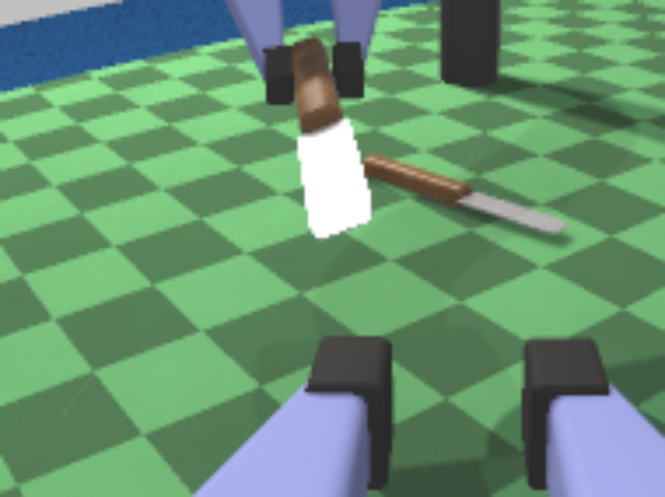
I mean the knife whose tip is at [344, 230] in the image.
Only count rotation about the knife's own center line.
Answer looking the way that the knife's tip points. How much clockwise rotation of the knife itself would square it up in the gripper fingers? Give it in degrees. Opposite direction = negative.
-19
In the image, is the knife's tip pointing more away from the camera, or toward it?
Toward
